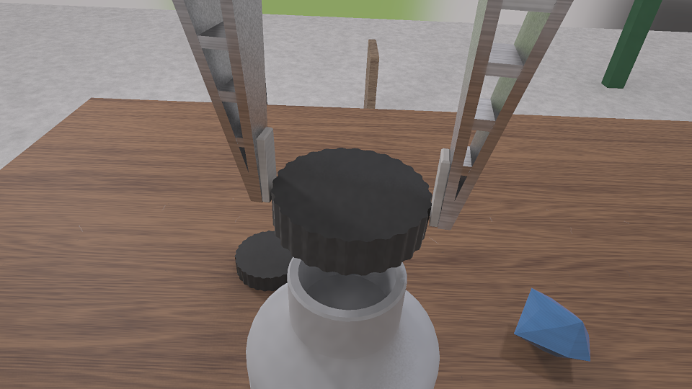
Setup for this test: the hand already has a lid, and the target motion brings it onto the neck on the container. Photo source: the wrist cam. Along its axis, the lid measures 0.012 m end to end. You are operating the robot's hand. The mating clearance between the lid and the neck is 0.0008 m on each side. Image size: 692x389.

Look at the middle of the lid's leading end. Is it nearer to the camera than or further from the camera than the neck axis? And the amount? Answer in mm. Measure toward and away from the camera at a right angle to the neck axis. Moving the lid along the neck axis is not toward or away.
Further, 1.7 mm
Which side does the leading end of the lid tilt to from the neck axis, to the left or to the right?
Left
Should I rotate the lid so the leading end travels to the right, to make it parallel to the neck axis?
Yes
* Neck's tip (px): (347, 270)
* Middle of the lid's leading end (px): (349, 219)
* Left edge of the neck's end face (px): (290, 267)
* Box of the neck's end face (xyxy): [289, 233, 404, 317]
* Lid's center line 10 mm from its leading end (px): (351, 192)
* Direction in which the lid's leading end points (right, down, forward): [-0.07, 0.81, 0.59]
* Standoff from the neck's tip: 20.2 mm
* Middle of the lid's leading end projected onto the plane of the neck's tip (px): (346, 266)
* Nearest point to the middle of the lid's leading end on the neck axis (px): (350, 223)
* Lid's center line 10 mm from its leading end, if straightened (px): (351, 192)
